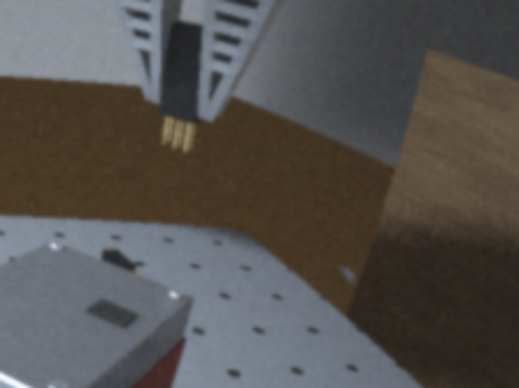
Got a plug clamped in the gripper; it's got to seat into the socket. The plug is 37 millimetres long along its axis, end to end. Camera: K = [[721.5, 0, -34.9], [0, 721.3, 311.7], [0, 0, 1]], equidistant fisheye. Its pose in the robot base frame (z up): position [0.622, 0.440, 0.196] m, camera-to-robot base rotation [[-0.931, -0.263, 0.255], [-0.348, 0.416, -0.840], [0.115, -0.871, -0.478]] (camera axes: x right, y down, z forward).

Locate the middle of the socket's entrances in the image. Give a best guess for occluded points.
(112, 311)

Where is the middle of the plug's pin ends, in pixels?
(177, 146)

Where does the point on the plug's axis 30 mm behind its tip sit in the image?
(191, 48)

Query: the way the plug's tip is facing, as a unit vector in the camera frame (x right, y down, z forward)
[-0.04, 0.85, 0.52]

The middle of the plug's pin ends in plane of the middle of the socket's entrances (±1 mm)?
no

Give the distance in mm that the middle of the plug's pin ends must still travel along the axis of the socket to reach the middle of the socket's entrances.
60.4 mm

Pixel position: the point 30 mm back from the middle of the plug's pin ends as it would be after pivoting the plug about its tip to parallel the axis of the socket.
(197, 48)

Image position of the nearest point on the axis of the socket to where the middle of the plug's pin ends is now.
(151, 137)

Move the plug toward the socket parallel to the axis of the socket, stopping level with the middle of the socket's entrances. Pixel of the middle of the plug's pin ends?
(135, 322)

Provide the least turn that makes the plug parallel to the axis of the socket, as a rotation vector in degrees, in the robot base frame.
[4, -3, 0]

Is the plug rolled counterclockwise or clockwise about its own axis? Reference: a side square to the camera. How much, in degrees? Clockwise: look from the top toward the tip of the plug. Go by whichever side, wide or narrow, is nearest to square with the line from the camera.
Can't tell exactly from this view: somewhere between 37.0 degrees clockwise and 3.0 degrees counterclockwise. I'd look again from closer, or from another side.

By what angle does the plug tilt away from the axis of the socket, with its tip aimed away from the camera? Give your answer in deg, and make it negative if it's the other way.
4.0

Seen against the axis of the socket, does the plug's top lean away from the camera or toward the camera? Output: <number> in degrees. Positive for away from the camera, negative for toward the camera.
-4.0

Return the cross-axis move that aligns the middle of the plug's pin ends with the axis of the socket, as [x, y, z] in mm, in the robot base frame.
[8.4, -3.7, 0.0]

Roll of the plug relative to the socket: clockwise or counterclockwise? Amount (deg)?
Unclear from this view: somewhere between 35.0 degrees clockwise and 5.0 degrees counterclockwise. A closer look or another angle would help.

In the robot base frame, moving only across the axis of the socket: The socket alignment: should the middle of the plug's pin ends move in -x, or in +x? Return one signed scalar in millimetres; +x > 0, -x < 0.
8.4

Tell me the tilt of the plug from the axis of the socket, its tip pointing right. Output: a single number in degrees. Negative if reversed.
3.5

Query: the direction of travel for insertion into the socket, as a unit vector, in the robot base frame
[0.00, 0.00, -1.00]
